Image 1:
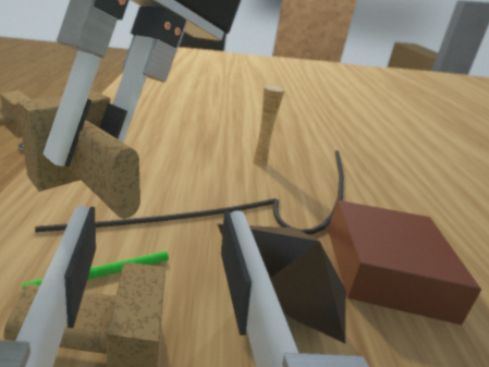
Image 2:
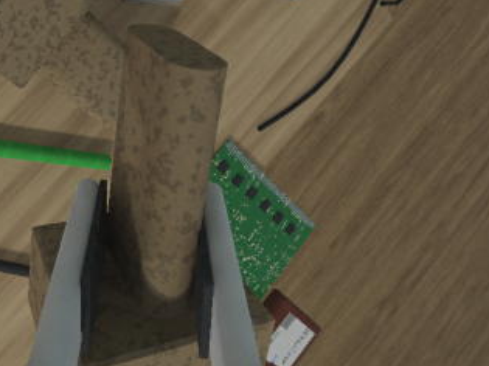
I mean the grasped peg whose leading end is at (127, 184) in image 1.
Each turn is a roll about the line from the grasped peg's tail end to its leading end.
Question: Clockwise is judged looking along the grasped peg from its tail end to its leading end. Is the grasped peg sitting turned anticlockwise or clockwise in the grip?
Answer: Clockwise

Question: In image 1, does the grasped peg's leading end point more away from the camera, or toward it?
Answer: Toward
